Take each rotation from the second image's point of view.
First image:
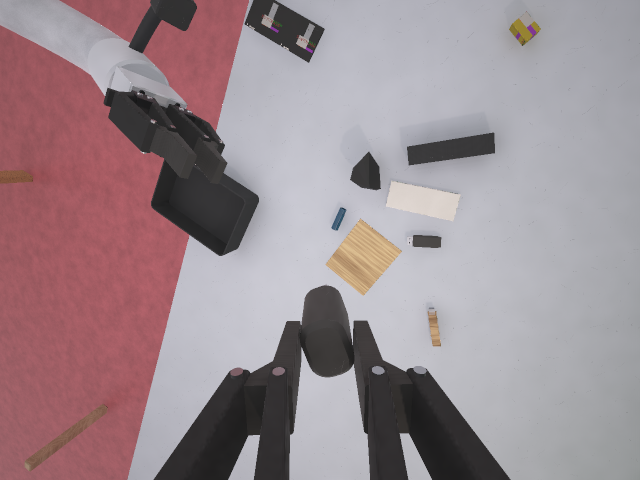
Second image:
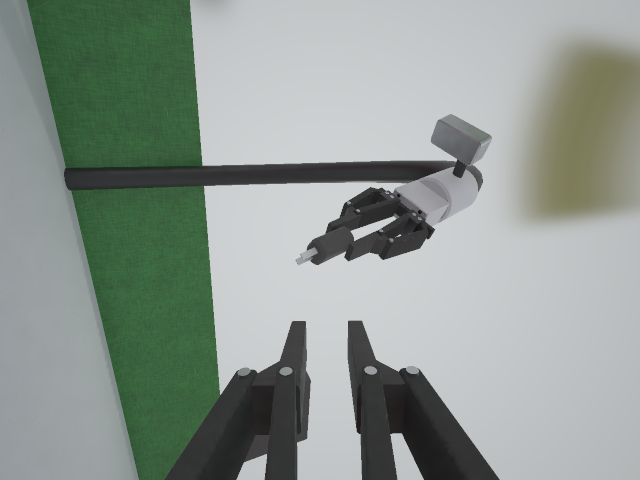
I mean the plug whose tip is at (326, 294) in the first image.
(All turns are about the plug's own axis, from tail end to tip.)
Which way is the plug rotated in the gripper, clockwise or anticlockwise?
clockwise
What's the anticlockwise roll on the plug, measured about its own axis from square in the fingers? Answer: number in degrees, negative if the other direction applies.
-19
